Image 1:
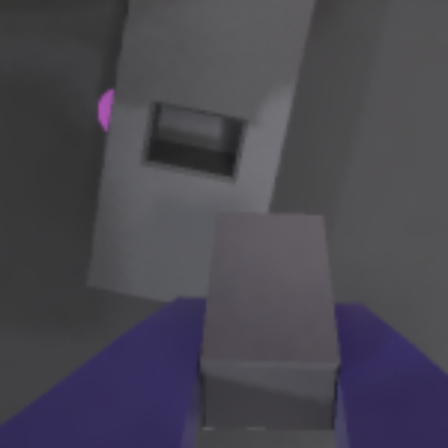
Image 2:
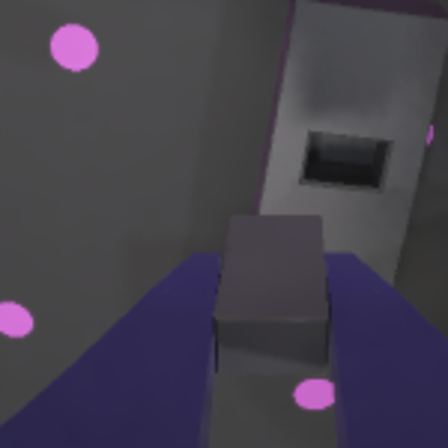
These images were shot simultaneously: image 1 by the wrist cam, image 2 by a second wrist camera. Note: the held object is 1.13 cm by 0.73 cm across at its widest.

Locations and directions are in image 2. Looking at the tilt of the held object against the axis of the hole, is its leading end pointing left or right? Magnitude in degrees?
1.4° right
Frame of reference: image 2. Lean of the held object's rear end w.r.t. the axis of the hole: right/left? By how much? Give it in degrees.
1.4° left
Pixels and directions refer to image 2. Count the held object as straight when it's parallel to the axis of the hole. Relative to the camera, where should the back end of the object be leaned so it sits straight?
Away from the camera
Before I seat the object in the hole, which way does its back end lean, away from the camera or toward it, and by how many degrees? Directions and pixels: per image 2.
Toward the camera, by 3.6 degrees.
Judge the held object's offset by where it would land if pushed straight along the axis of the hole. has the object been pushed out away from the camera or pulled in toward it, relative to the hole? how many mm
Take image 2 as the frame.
pulled in toward the camera, 2.7 mm
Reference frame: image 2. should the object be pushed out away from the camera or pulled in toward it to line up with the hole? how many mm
pushed out away from the camera, 2.7 mm
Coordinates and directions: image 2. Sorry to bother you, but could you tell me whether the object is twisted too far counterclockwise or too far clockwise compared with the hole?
Counterclockwise
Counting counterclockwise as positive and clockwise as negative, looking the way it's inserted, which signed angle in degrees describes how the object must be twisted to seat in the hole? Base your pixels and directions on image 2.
-9.2°
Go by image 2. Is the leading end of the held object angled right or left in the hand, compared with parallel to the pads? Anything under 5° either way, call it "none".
none
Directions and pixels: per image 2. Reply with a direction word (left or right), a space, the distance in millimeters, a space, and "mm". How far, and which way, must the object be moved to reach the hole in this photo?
right 11.0 mm
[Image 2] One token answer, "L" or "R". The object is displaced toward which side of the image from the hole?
L
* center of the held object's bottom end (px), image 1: (268, 241)
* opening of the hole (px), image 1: (193, 142)
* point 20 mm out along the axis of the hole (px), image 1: (175, 198)
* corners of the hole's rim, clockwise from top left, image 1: (154, 105), (243, 123), (232, 179), (145, 161)
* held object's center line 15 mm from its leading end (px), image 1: (268, 317)
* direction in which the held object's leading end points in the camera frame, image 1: [-0.06, -0.42, 0.90]
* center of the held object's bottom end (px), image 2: (276, 239)
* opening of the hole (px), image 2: (346, 163)
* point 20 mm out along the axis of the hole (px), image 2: (358, 219)
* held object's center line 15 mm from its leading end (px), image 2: (273, 292)
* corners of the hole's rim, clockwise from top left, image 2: (311, 134), (389, 144), (379, 189), (303, 181)
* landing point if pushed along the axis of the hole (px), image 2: (274, 156)
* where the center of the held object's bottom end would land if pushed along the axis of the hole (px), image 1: (275, 155)
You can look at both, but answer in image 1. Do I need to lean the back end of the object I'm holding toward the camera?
Yes.
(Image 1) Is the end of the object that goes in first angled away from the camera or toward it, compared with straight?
toward
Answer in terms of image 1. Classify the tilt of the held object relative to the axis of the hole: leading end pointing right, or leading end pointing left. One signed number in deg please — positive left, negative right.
2.4
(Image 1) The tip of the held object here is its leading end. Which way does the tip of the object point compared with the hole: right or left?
Left
